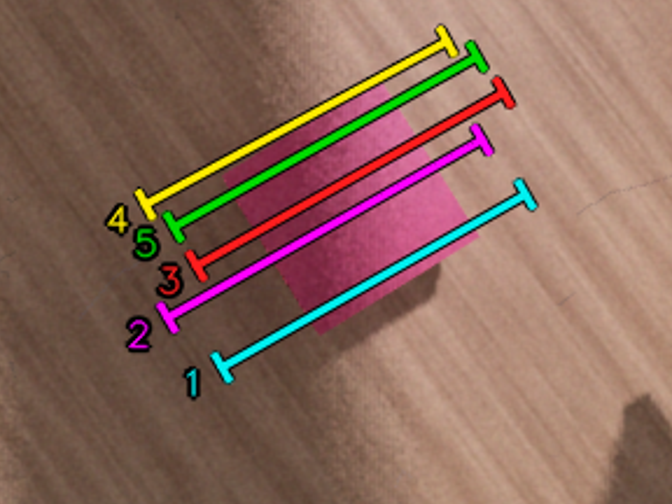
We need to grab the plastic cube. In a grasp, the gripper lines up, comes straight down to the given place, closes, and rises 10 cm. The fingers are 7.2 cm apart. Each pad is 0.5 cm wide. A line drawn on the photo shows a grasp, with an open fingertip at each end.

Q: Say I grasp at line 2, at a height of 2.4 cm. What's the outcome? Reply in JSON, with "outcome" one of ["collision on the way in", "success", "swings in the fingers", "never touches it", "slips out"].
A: {"outcome": "success"}
